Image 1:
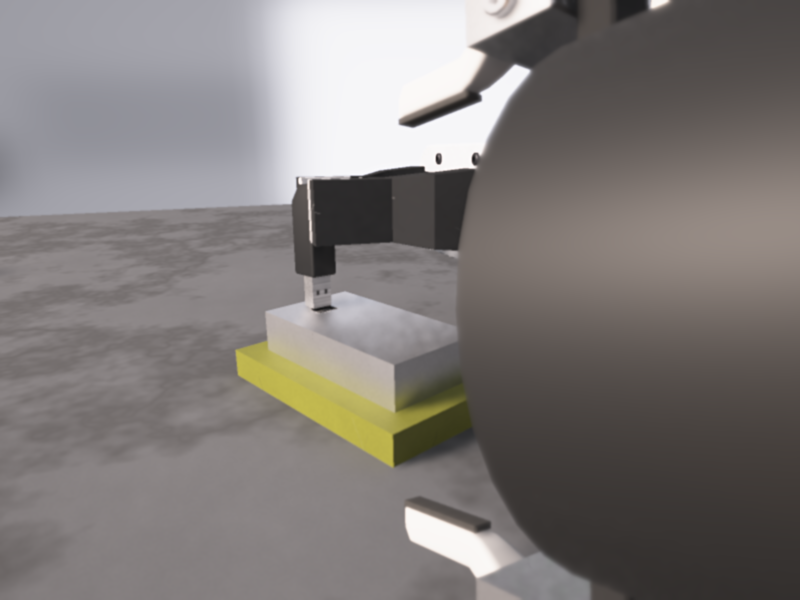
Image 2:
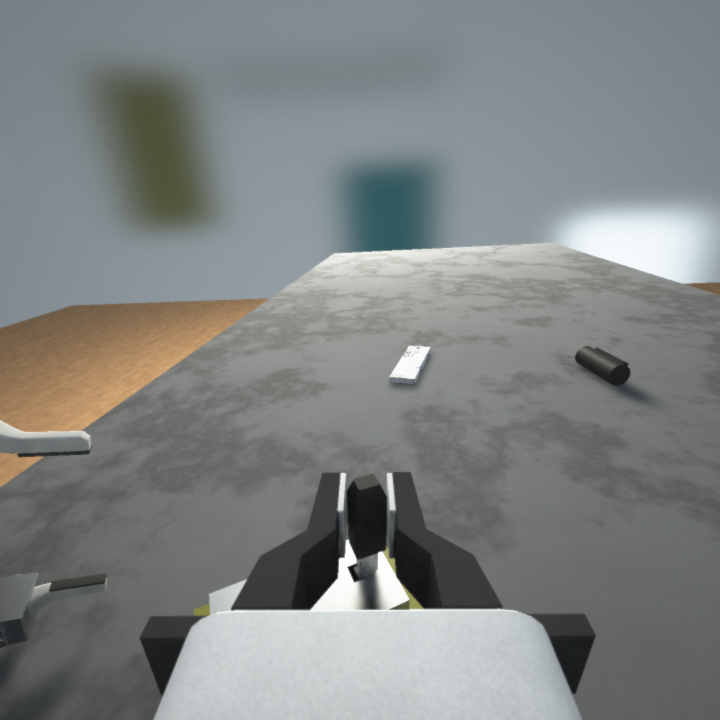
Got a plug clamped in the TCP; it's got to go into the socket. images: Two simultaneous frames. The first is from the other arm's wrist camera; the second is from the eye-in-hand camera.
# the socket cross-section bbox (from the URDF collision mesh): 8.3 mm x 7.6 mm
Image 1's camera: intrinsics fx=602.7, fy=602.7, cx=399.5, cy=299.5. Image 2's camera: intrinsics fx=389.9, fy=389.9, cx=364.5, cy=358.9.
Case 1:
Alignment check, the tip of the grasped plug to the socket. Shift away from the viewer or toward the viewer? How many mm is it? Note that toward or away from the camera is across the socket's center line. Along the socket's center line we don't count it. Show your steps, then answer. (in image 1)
Image 1: bottom at (317, 305), socket at (323, 308)
Image 2: bottom at (367, 567), socket at (358, 571)
Let g be the gap along the axis, d the offset away from image 1's camera, and s the offset to the right in image 1
s ≈ -2.1 mm
In image 1 it looks 1.3 mm out along the axis: 0.95 g + 0.3 d = 1.3
In image 2 it looks 3.8 mm across the axis (right is positive): 0.96 d - 0.29 s = 3.8
Solving: g = 0.3 mm, d = 3.3 mm
So: Toward, 3.3 mm
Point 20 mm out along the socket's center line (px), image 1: (320, 255)
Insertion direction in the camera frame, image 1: [0.02, 0.96, 0.29]
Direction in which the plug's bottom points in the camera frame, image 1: [0.01, 0.97, 0.24]
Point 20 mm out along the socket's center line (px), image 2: (355, 534)
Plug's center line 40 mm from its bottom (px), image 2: (366, 491)
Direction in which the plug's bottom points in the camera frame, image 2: [0.01, 0.92, 0.39]
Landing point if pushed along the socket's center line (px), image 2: (367, 567)
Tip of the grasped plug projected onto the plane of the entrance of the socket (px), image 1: (317, 306)
